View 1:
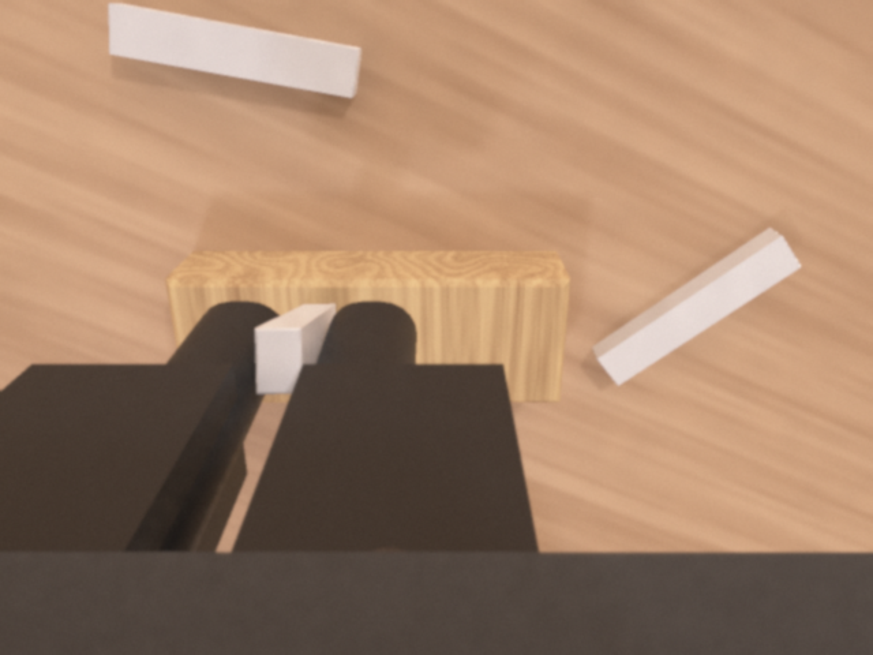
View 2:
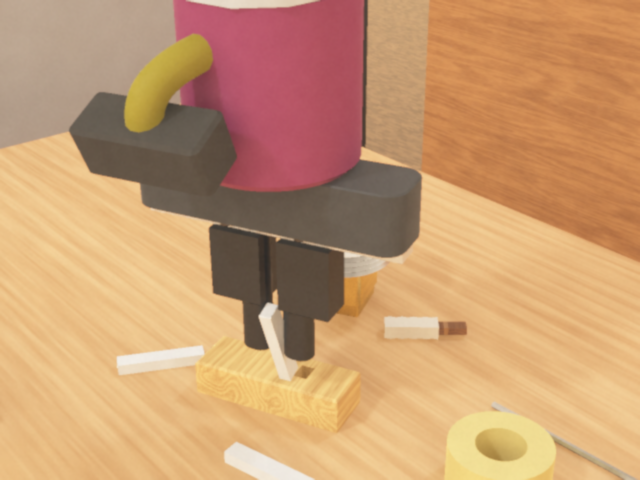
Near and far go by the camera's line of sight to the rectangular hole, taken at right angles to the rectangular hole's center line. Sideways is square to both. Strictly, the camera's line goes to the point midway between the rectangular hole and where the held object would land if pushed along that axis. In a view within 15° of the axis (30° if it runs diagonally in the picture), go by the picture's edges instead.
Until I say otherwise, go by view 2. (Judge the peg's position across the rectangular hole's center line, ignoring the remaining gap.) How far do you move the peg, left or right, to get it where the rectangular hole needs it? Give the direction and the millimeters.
7.0 mm right
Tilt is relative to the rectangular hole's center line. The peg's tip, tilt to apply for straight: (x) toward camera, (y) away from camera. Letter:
x
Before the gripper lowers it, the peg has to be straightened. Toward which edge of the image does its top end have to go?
Right
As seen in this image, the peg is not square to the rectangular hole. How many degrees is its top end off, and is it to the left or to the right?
10.7 degrees, to the left
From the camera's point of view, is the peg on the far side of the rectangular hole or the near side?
The near side
